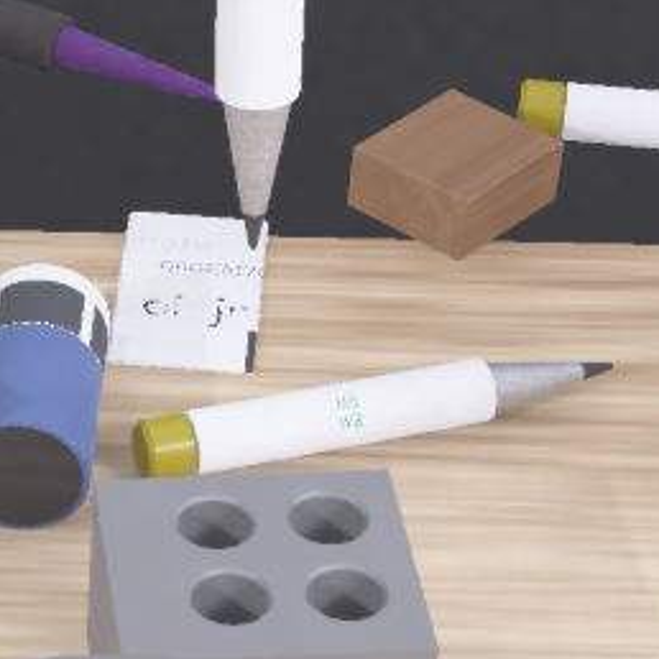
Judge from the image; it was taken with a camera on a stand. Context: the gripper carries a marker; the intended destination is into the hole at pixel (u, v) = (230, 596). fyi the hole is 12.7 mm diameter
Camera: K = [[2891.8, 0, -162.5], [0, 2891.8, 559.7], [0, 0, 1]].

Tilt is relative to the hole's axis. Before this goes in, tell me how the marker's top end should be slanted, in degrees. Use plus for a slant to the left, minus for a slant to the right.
-3°
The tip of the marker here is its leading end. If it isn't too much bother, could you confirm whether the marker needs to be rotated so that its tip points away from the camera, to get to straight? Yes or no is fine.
Yes
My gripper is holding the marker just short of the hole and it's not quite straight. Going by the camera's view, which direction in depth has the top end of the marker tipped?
Away from the camera
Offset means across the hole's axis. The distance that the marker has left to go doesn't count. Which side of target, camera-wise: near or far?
Far.
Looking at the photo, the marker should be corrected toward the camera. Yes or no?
Yes
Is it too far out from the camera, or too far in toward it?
Too far out from the camera, 10.7 mm.
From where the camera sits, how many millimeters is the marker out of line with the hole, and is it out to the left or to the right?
1.3 mm, to the left
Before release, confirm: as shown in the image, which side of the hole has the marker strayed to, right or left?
Left
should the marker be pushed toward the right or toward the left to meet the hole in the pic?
toward the right
